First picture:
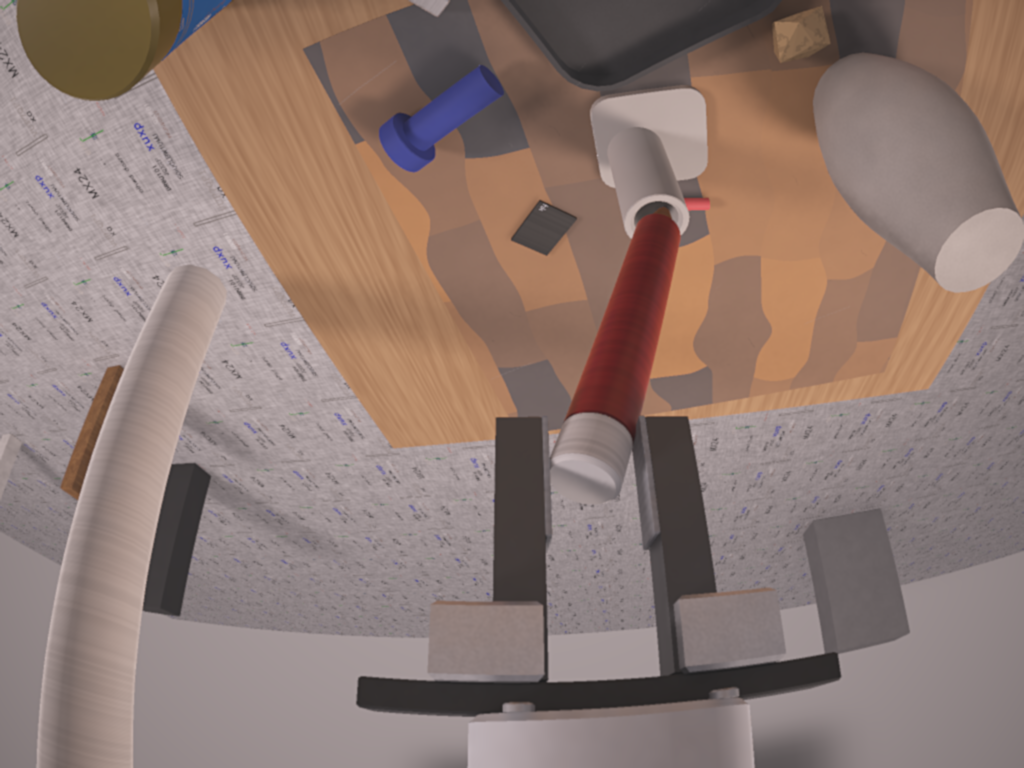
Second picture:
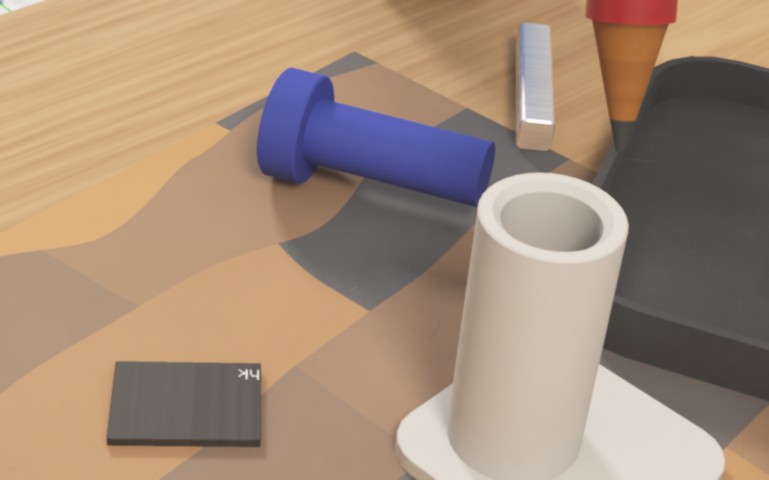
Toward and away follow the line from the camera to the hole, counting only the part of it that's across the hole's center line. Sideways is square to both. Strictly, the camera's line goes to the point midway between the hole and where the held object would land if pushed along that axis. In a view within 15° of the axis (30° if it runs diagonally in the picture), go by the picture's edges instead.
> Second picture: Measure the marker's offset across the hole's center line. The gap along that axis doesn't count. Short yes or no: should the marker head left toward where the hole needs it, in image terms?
Yes
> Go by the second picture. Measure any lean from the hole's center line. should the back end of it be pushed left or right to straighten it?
right
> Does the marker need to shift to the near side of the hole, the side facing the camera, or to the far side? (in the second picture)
near
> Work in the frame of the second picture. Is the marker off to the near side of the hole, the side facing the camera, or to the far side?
far
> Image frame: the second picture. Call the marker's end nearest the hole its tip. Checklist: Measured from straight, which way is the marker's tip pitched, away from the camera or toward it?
The tip is pitched 21° toward the camera.
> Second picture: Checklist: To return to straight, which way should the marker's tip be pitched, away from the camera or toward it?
The tip should be pitched 21° away from the camera.
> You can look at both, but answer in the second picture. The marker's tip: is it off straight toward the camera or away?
Toward, by 21°.
